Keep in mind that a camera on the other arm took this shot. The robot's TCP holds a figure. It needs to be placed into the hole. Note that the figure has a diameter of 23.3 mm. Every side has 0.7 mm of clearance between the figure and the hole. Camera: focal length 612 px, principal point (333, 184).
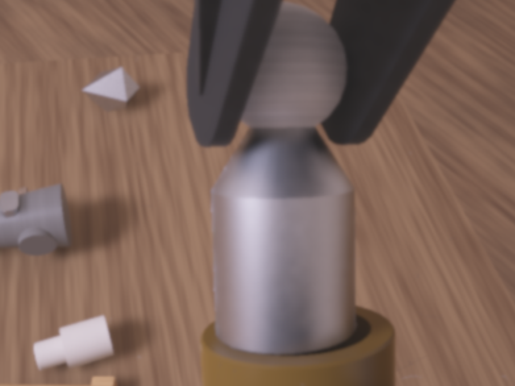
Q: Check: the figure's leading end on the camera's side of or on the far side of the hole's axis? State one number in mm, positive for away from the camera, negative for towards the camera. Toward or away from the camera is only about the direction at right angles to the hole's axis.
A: -1.1
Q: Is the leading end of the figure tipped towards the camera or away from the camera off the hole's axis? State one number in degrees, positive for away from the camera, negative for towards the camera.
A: +0.8
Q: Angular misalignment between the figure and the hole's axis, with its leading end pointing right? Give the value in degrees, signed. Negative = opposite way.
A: -0.5
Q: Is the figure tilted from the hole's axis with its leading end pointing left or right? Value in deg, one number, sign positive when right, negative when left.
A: -0.5
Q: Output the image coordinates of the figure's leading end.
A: (286, 329)
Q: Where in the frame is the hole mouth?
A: (298, 328)
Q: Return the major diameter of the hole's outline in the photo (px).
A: 147
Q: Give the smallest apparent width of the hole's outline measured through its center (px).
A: 49
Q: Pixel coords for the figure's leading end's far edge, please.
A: (286, 308)
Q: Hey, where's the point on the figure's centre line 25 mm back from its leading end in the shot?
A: (283, 180)
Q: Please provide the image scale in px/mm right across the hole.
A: 5.9
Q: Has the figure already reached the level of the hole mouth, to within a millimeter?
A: yes
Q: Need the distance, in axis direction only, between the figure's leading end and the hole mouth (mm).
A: 0.3
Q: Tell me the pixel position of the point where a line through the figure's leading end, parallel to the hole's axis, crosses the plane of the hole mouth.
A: (286, 331)
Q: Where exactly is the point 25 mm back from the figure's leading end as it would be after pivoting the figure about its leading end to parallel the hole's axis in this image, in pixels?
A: (282, 180)
